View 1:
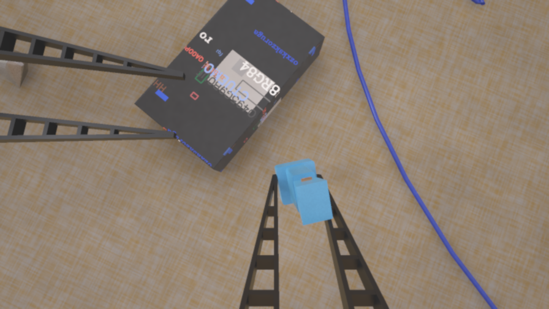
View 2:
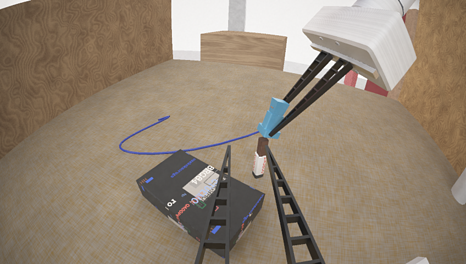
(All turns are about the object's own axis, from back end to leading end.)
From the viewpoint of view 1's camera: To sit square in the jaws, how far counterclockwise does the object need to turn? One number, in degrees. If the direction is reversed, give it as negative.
-11

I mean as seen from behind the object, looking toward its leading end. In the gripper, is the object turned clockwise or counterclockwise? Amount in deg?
11° counterclockwise
